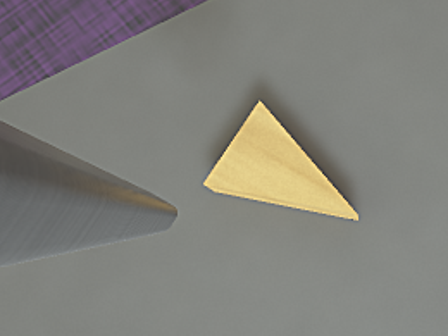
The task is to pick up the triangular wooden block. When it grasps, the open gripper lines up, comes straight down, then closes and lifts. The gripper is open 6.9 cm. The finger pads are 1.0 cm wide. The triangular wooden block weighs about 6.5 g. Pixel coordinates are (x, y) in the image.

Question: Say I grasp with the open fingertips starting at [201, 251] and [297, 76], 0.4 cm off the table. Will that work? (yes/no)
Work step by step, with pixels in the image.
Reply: Way in: clear.
The fingers overlap it by 1.0 cm from their tips.
Width at the pads: 3.1 cm
Once gripped, the pads press on it about 20° from head-on.
Weight: about 6.5 g
Center of mass: [276, 169], 1.1 cm horizontally from the middle of where it's gripped
The pads can hold that.
Answer: yes
